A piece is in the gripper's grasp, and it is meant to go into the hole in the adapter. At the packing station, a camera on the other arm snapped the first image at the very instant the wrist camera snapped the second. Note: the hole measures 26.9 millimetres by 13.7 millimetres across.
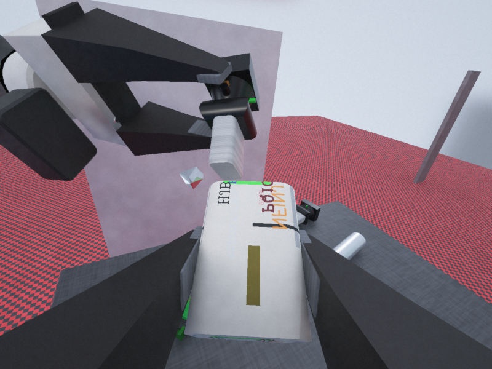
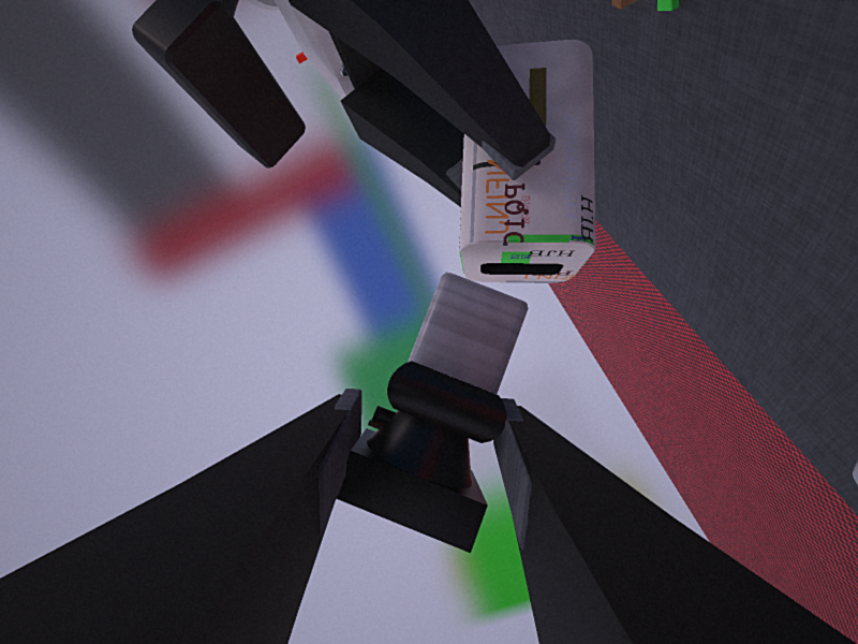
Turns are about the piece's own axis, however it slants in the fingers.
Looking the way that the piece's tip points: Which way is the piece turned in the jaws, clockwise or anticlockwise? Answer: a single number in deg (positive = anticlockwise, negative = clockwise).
-2
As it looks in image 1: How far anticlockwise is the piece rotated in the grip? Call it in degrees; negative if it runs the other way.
2
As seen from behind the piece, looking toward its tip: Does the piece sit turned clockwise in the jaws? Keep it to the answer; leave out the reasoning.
yes
